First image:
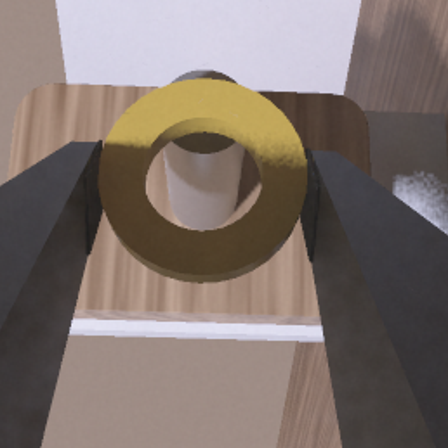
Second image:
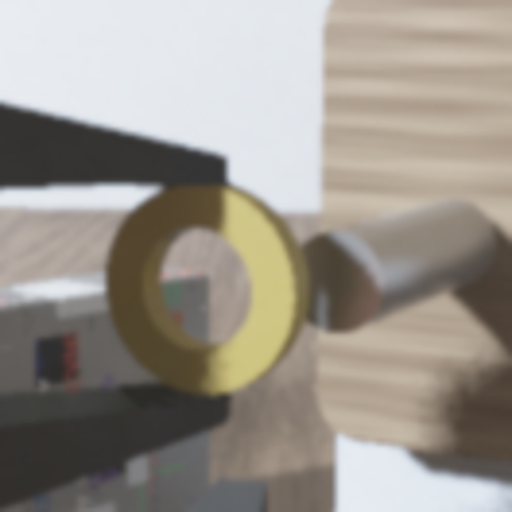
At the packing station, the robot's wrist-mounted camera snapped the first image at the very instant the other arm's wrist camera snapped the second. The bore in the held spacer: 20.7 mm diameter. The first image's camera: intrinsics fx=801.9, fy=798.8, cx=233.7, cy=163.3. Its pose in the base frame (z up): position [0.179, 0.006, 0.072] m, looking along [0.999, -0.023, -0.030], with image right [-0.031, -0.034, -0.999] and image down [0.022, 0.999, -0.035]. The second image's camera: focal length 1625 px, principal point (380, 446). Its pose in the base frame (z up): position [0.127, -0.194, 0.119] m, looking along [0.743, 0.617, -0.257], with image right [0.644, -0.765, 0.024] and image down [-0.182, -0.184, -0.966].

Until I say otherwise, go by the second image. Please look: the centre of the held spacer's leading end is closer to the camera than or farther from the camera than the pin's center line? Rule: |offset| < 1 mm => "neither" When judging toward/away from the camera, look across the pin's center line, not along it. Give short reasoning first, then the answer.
The second image: leading end at (214, 285), pin at (335, 283)
The first image: leading end at (203, 184), pin at (204, 111)
Let g be the gap along the axis, d the offset away from the second image's camera, and s the offset downward in the second image
s ≈ -6.0 mm
In the second image it looks 19.9 mm out along the axis: 0.43 g + 0.9 d + 0.02 s = 19.9
In the first image it looks -13.2 mm out along the axis: 0.38 g - 0.87 d + 0.3 s = -13.2
Solving: g = 10.0 mm, d = 17.5 mm
So: Farther
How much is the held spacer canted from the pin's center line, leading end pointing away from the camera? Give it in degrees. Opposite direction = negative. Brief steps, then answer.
Leading end at (214, 285)
10 mm back along its center line: (187, 292)
If it were straight, that would be at (186, 293)
The difference has a component of 1.7 px closer to the camera
At about 5.16 px/mm, that's 1.7 / 5.16 = 0.3 mm
Its tail end leans asin(0.3 / 10) = 2° that way, so its leading end points farther from the camera
So: 2
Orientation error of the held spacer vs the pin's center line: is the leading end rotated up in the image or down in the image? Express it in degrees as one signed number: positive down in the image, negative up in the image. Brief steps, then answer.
Leading end at (214, 285)
10 mm back along its center line: (187, 292)
If it were straight, that would be at (186, 293)
The difference has a component of 0.7 px up in the image
At about 6.02 px/mm, that's 0.7 / 6.02 = 0.1 mm
Its tail end leans asin(0.1 / 10) = 1° that way, so its leading end points down in the image
So: 1
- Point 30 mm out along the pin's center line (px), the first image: (205, 40)
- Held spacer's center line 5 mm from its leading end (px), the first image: (203, 175)
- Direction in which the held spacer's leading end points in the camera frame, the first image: [-0.02, 0.35, 0.94]
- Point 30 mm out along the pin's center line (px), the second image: (258, 309)
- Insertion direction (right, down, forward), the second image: [0.38, -0.23, 0.90]
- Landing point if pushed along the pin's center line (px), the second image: (241, 277)
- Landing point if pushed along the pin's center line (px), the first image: (203, 200)
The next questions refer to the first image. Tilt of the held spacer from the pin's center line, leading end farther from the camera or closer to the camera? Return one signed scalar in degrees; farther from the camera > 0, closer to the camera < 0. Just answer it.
-2
